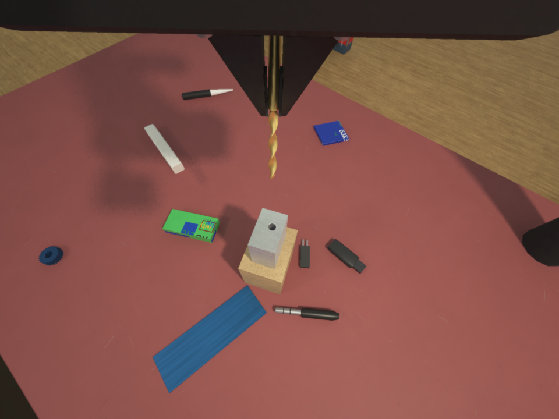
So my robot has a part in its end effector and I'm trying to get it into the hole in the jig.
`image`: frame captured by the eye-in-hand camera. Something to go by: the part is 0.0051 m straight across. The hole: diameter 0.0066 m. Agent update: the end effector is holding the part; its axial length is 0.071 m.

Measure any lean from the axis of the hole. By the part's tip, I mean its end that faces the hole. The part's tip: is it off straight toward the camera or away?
Toward, by 16.8°.
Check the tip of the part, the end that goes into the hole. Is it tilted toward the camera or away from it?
Toward the camera
